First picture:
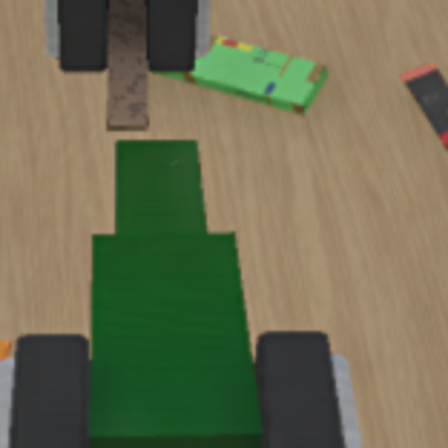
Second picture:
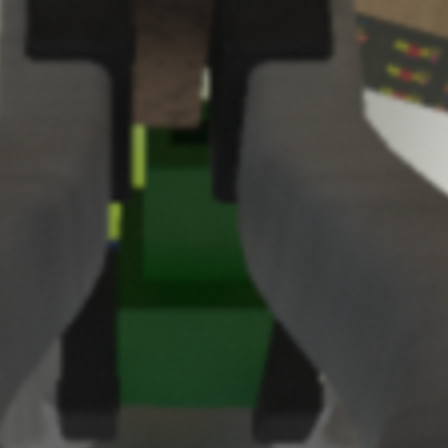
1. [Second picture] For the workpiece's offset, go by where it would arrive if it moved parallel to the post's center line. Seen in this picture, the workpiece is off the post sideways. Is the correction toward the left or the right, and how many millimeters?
Toward the left, 3.6 mm

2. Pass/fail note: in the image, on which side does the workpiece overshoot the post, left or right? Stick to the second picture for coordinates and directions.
Right

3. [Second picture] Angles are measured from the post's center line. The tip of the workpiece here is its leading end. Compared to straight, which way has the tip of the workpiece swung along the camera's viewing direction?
Away from the camera

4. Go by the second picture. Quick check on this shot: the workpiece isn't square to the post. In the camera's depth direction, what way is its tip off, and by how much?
Away from the camera, 8°

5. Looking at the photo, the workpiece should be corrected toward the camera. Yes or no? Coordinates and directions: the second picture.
Yes

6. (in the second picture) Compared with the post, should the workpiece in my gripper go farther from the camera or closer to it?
It should go closer to the camera.
